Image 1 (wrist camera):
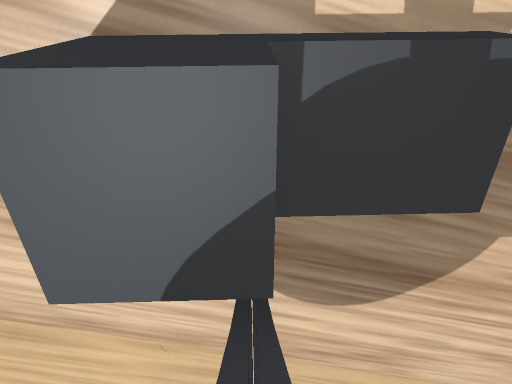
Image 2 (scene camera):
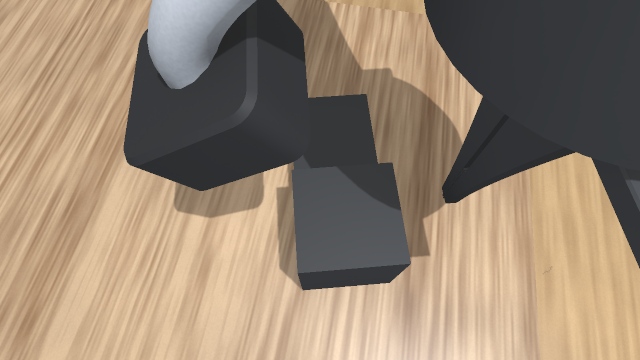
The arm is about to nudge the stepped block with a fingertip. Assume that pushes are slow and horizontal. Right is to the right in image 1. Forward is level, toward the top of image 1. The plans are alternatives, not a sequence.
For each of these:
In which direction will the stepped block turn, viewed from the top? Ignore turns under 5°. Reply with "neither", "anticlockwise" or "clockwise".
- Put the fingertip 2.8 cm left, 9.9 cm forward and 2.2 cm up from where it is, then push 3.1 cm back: anticlockwise
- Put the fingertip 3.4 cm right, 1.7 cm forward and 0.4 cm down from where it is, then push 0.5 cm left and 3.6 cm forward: anticlockwise
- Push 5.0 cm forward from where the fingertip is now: neither
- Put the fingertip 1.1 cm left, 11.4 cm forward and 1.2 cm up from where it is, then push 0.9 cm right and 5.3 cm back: neither
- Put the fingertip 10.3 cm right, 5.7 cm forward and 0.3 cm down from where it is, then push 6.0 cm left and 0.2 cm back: neither
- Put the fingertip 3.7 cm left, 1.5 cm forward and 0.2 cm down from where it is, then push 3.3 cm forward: clockwise
